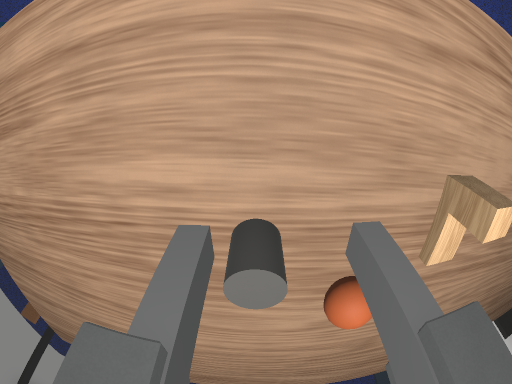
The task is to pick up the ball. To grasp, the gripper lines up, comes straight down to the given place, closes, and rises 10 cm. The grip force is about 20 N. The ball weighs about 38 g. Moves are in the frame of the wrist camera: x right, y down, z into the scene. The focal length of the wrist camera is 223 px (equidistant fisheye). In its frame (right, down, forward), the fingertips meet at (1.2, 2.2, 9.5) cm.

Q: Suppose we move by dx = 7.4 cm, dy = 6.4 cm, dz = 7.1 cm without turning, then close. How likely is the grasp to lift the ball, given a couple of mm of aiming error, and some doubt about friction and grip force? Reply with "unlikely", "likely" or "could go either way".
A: likely
